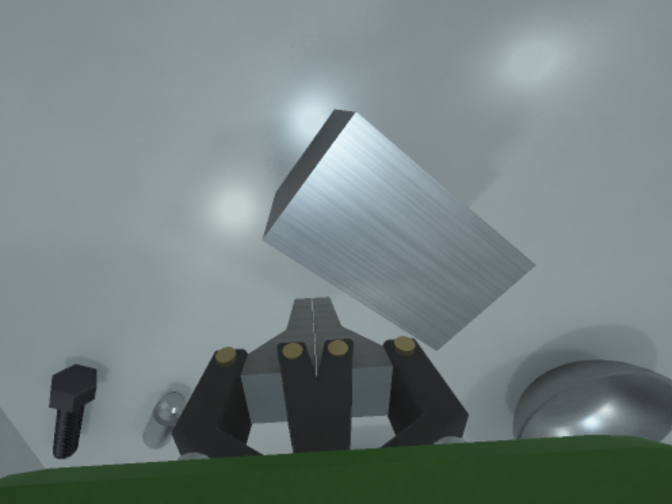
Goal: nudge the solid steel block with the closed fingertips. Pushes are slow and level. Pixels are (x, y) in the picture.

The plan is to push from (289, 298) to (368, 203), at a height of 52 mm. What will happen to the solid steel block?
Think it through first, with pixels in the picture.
In the picture, it goes mostly up.
The center of mass is at (382, 222). Projected to the push's height, it's at (392, 237).
The push's line passes left of the center of mass.
Pushing up, left of the center of mass, turns it clockwise.
Answer: It slides, and turns clockwise by about 40° (seen from above).
